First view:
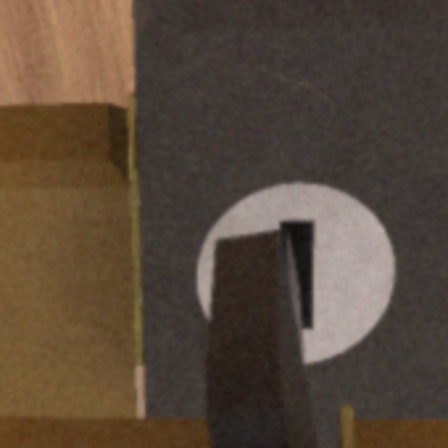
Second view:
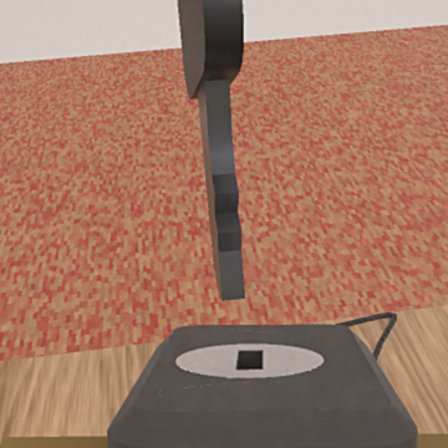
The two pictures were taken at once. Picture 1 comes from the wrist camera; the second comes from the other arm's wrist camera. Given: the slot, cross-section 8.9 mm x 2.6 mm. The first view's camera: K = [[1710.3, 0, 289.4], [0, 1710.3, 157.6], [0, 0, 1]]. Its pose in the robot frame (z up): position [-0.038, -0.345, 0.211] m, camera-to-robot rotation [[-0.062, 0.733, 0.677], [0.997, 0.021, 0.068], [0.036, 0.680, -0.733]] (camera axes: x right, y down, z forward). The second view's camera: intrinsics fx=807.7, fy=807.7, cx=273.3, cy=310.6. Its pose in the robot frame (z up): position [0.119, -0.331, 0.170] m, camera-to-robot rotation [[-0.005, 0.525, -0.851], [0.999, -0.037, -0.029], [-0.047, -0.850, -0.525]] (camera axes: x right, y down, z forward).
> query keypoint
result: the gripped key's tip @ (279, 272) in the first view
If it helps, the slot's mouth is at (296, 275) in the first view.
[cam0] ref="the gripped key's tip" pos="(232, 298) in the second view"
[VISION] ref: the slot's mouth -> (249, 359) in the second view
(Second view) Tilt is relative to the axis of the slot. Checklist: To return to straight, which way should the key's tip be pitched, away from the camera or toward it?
The tip should be pitched 3° away from the camera.
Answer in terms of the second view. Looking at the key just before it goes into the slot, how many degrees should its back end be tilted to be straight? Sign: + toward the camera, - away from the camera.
+3°
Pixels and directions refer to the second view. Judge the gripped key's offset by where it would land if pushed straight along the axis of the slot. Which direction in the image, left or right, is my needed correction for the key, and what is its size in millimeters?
Right, 2 mm
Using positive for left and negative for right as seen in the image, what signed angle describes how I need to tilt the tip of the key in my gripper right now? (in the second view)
5°
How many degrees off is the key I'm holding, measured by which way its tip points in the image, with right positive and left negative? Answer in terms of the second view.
5°
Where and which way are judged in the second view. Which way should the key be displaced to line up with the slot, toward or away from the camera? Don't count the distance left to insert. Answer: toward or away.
toward
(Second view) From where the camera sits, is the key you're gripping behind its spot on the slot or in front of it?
Behind
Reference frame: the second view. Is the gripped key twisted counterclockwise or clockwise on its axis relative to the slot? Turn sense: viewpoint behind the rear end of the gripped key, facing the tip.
Counterclockwise
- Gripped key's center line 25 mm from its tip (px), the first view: (283, 440)
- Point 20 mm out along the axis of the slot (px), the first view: (327, 408)
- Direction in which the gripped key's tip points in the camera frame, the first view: [-0.01, -0.31, 0.95]
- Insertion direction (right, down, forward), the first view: [-0.10, -0.35, 0.93]
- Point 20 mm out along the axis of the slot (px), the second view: (248, 154)
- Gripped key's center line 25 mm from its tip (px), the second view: (209, 45)
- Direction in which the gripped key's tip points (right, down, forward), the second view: [0.08, 0.99, 0.12]
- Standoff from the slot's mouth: 6 mm
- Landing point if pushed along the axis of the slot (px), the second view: (232, 353)
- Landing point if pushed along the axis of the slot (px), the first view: (272, 240)
